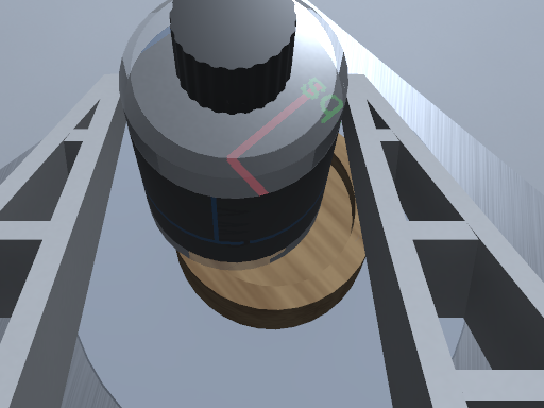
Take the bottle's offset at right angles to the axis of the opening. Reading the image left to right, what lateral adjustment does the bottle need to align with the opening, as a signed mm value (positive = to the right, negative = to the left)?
+8.3 mm

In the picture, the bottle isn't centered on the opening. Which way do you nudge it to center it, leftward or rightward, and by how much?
Rightward, 8.3 mm

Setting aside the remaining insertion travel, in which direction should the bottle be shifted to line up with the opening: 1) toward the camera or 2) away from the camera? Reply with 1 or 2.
2
